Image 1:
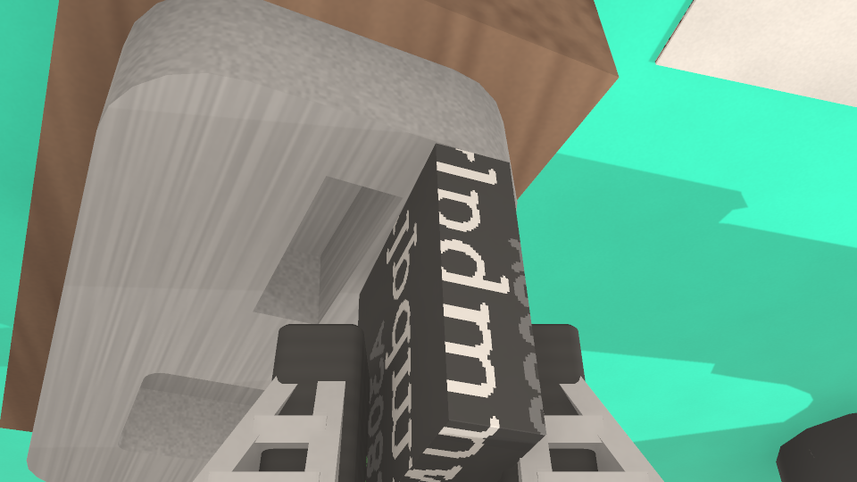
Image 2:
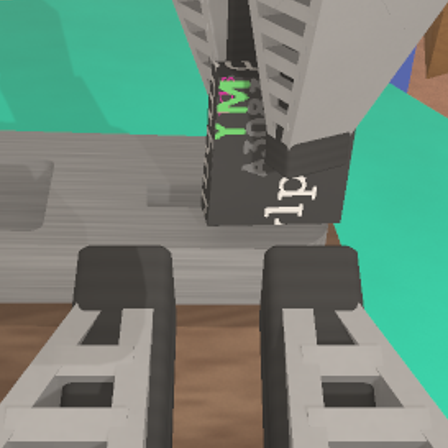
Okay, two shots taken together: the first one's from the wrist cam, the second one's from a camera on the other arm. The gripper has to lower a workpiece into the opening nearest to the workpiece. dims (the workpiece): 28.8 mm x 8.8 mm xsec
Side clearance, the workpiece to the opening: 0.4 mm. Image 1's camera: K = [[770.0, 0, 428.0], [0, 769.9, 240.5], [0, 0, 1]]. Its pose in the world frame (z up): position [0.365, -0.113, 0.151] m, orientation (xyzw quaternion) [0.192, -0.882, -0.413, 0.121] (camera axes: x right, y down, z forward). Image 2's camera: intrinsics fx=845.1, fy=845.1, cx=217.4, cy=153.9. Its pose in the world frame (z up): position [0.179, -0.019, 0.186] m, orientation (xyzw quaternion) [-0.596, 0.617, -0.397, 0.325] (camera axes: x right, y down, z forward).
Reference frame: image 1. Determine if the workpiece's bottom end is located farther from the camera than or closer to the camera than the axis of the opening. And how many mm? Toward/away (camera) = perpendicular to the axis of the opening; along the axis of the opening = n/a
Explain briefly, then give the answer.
Image 1: leading end at (427, 234), opening at (321, 259)
Image 2: leading end at (270, 214), opening at (212, 196)
Let g be the gap along the axis, d the offset away from image 1's camera, and s the offset to the right in image 1
s ≈ 13.3 mm
In image 1 it looks -3.6 mm out along the axis: 0.79 g + 0.61 d - 0.05 s = -3.6
In image 2 it looks -2.9 mm out along the axis: 0.86 g - 0.26 d - 0.45 s = -2.9
Solving: g = 1.5 mm, d = -6.8 mm
So: 6.8 mm closer

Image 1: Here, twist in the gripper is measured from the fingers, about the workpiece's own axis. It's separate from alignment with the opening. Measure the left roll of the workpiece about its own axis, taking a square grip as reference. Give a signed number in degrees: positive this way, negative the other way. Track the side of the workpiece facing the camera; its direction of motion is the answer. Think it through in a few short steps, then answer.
Across its leading end, its midline runs from (393, 226) to (460, 241)
Square in the fingers, that would run from (391, 235) to (463, 233)
So it's rolled about 20° right
So: -20

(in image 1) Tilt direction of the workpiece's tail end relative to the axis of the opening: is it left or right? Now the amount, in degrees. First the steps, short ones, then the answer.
Leading end at (427, 234)
30 mm back along its center line: (434, 466)
If it were straight, that would be at (444, 469)
The difference has a component of 9.5 px left
At about 10.2 px/mm, that's 9.5 / 10.2 = 0.9 mm
Its tail end leans asin(0.9 / 30) = 2° that way, so its leading end points right
So: 2 degrees left

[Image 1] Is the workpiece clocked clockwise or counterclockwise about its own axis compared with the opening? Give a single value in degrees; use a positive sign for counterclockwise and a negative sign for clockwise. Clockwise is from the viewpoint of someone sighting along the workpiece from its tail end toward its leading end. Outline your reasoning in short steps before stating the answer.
Across its leading end, its midline runs from (393, 226) to (460, 241)
Matched to the opening, that would run from (394, 224) to (458, 243)
So it's rolled about 6° counterclockwise
So: 6

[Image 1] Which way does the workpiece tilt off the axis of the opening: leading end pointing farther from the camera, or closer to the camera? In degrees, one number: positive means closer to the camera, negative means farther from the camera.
-1

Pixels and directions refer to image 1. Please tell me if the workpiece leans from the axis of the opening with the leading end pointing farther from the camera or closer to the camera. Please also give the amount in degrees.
1 degree farther
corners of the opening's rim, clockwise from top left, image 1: (326, 175), (402, 197), (317, 325), (252, 311)
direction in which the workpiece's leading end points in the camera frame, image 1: [-0.03, -0.76, 0.65]
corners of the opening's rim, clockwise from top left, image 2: (146, 183), (275, 186), (281, 209), (146, 206)
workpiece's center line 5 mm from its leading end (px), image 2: (272, 193)
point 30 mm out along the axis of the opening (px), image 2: (223, 72)
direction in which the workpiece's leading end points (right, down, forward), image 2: [-0.08, 0.90, 0.44]
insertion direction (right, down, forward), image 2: [-0.07, 0.88, 0.47]
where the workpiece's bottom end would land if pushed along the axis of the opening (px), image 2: (269, 220)
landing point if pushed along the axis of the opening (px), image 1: (426, 224)

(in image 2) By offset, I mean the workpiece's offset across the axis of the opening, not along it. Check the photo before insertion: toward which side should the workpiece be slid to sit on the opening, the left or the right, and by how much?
The left, 12.8 mm

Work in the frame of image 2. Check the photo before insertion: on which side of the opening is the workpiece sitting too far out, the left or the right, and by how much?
The right, 12.8 mm
